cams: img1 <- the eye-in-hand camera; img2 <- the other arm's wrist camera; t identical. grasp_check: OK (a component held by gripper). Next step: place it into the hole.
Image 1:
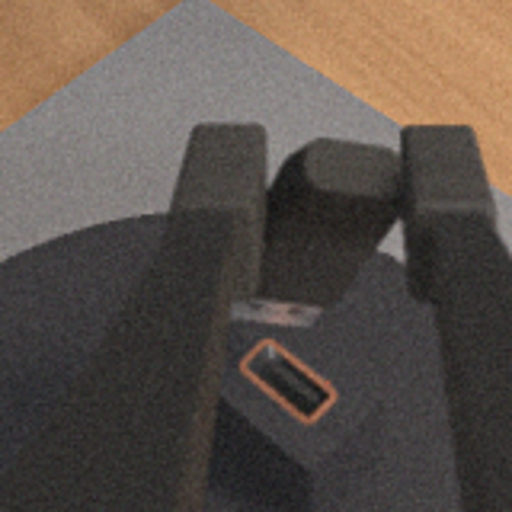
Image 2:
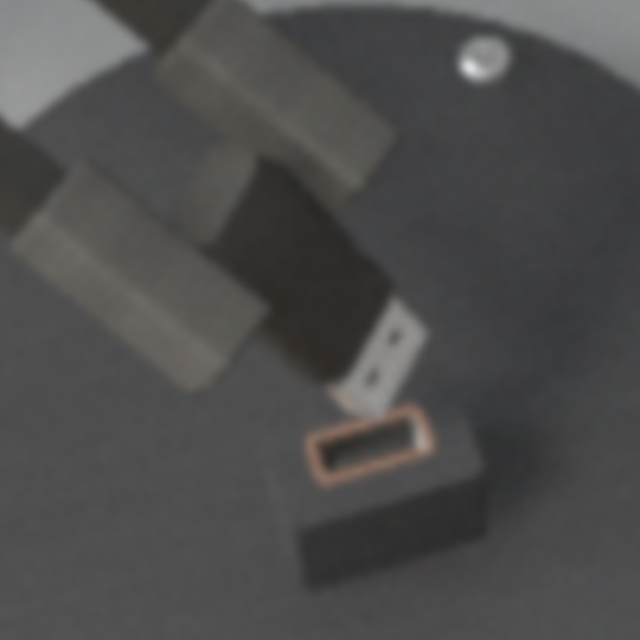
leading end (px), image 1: (267, 306)
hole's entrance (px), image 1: (287, 380)
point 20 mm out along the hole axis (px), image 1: (285, 296)
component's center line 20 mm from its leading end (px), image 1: (301, 252)
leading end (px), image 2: (388, 371)
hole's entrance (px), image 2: (369, 444)
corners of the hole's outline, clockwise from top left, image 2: (313, 442), (413, 412), (425, 446), (324, 477)
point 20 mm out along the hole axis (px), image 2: (357, 356)
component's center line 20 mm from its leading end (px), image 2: (315, 298)
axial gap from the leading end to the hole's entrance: 15 mm
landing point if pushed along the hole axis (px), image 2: (395, 435)
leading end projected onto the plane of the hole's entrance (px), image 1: (270, 367)
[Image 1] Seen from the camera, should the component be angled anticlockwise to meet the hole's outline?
No
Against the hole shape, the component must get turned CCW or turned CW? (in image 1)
CW
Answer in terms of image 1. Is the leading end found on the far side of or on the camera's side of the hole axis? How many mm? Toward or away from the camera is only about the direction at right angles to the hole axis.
2 mm to the far side
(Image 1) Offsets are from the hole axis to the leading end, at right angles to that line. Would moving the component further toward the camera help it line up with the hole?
Yes
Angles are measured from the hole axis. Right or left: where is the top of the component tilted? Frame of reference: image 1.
right
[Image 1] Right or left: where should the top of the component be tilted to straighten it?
left
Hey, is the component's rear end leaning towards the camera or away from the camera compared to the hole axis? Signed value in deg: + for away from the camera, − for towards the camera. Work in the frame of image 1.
-15
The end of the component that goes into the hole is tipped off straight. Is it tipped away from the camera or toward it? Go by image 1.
away
